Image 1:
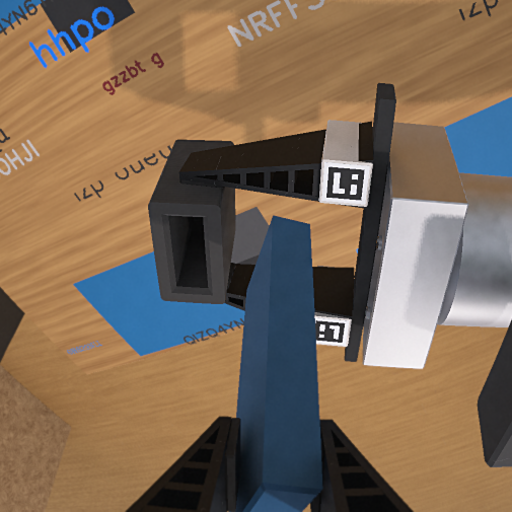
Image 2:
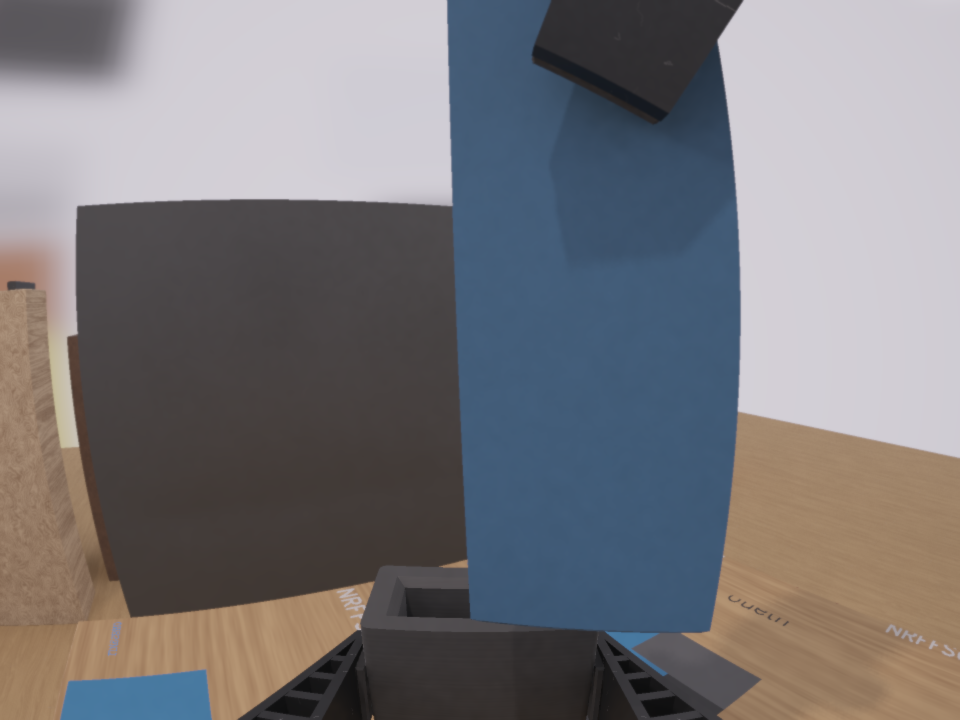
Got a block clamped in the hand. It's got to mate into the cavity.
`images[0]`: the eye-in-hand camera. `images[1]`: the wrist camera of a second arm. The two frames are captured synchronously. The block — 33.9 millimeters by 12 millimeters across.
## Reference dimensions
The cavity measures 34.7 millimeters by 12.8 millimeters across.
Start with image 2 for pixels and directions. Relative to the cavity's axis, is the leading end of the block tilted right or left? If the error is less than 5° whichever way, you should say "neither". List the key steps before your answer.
Leading end at [591, 611]
50 mm back along its center line: [597, 263]
If it were straight, that would be at [610, 263]
The difference has a component of 13.6 px left
At about 7.76 px/mm, that's 13.6 / 7.76 = 1.8 mm
Its tail end leans asin(1.8 / 50) = 2° that way, so its leading end points right
Final answer: neither

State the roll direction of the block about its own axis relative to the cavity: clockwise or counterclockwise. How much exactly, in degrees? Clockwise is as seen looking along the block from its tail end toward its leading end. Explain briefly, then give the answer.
Across its leading end, its midline runs from [487, 603] to [697, 613]
Matched to the cavity, that would run from [484, 618] to [691, 598]
So it's rolled about 15° clockwise
Final answer: 15° clockwise

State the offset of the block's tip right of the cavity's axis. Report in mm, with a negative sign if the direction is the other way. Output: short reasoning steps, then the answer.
Leading end at [591, 611], cavity at [480, 596]
Gap along the axis ≈ 18.5 mm
Pushed straight in, it lands at [580, 698]
Its miss has a component of 104.6 px right
Scale that way ≈ 5.25 px/mm
Offset = 104.6 / 5.25 = 19.9 mm
Final answer: +19.9

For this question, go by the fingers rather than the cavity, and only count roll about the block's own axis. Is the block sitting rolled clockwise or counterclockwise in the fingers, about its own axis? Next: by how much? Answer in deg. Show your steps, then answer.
Across its leading end, its midline runs from [487, 603] to [697, 613]
Square in the fingers, that would run from [484, 618] to [691, 598]
So it's rolled about 15° clockwise
Final answer: 15° clockwise

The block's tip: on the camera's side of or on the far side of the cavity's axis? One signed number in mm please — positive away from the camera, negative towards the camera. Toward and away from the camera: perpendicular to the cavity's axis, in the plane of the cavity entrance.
-31.9

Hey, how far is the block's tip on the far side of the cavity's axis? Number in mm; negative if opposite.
-31.9

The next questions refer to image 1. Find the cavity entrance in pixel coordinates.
[188, 256]

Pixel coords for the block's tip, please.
[276, 257]

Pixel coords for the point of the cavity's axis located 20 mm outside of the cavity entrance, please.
[179, 292]

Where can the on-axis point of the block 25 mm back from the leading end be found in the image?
[275, 312]

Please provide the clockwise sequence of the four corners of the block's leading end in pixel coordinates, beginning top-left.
[275, 216], [306, 223], [278, 293], [250, 287]

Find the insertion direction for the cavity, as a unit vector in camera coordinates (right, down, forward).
[0.01, -0.45, 0.89]

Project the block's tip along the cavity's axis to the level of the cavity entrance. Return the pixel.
[278, 224]

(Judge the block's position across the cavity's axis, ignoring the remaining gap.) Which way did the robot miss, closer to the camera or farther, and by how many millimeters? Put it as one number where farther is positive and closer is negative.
-21.5 mm

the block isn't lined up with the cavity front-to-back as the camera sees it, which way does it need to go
back, away from the camera

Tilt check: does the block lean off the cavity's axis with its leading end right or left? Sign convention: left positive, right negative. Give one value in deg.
+1

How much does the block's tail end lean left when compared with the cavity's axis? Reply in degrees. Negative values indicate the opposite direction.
-1
